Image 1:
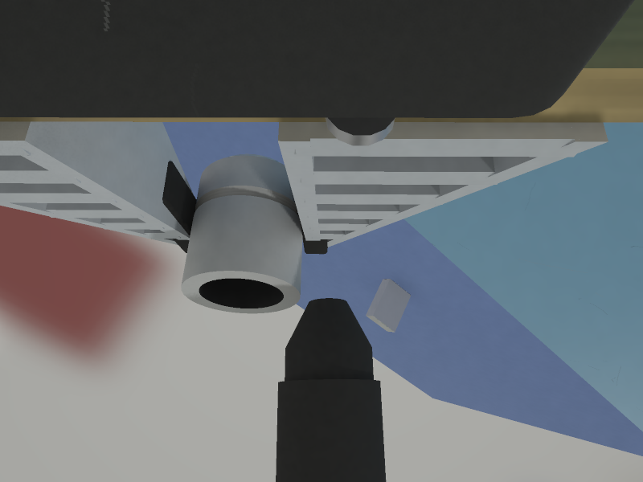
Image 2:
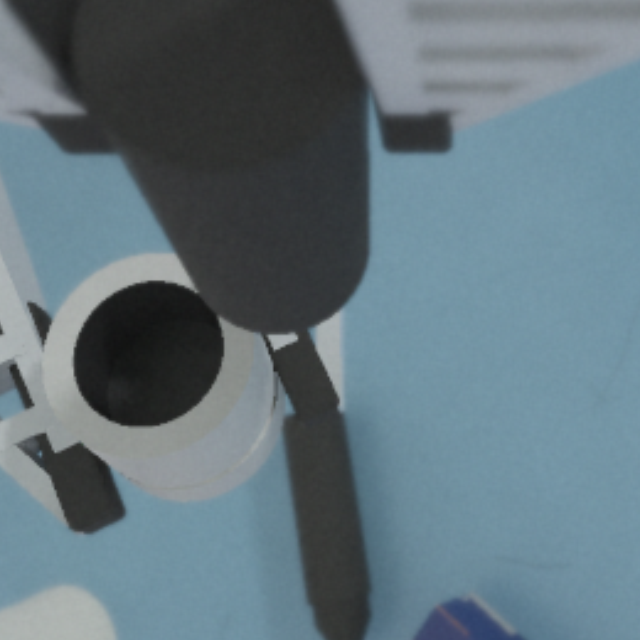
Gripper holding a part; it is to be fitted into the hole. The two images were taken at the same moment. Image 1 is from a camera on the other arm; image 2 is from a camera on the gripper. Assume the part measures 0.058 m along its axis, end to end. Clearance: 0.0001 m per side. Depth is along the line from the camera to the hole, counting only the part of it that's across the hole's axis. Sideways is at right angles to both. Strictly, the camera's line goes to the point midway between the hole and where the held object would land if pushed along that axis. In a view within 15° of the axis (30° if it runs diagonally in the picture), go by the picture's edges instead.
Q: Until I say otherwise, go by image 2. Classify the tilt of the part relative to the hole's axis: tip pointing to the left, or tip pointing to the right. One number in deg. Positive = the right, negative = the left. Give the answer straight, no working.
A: 0
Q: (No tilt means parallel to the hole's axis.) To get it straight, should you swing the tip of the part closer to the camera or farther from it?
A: closer
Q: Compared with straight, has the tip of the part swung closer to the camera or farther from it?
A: farther
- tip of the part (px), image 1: (327, 302)
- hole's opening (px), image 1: (241, 294)
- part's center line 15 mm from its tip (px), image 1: (329, 397)
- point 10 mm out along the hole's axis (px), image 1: (235, 353)
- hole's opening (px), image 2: (148, 352)
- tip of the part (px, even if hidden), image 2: (287, 277)
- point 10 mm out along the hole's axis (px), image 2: (122, 320)
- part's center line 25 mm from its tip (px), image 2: (267, 203)
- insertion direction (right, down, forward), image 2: [0.01, 0.44, 0.90]
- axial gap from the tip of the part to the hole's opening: 1.5 mm
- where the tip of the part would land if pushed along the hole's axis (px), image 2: (289, 282)
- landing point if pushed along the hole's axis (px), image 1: (327, 294)
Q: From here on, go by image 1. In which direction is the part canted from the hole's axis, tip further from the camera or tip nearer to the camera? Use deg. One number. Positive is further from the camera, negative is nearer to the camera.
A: -7
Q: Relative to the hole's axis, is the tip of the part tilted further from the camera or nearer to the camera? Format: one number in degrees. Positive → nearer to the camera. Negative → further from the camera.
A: 7
